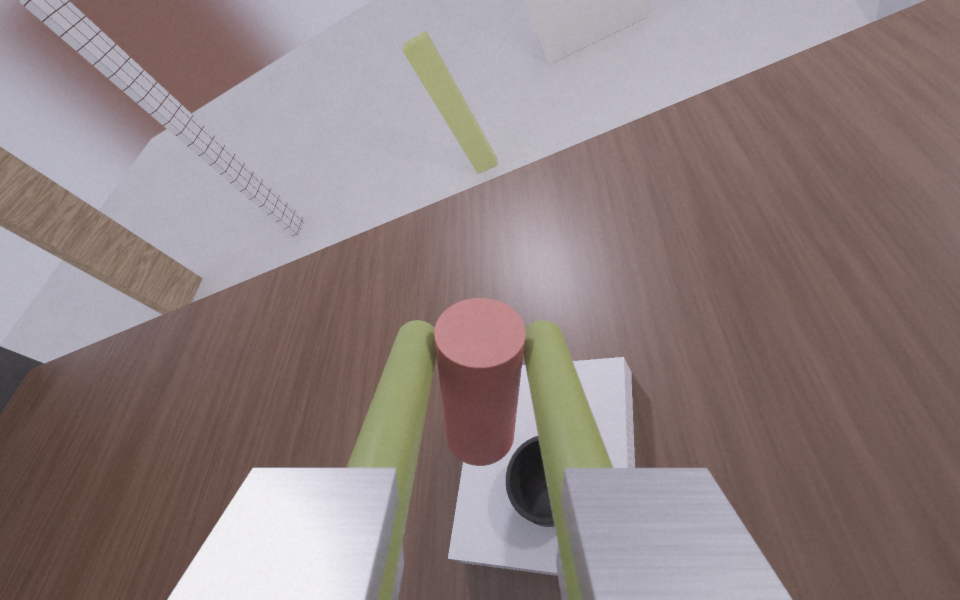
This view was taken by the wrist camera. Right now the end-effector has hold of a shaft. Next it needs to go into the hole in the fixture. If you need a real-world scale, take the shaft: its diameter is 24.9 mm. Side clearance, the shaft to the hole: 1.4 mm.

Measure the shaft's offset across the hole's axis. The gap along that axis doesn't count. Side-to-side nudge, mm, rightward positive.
16.2 mm
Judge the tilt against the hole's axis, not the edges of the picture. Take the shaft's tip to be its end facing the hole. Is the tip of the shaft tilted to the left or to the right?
The tip is tilted to the left.
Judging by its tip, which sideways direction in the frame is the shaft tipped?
Left
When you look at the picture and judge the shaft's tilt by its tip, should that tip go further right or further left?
The tip should go further right.
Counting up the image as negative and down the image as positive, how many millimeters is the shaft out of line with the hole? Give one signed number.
-12.3 mm
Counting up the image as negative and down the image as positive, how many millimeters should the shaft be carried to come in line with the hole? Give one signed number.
+12.3 mm
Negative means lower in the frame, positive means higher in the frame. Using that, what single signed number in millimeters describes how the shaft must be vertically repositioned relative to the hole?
-12.3 mm
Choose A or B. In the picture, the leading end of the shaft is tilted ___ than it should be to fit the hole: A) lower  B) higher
A
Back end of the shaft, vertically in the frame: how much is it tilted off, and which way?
7°, up
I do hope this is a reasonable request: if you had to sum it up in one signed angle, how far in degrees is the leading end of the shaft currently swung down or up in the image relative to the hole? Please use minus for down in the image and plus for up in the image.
-7°
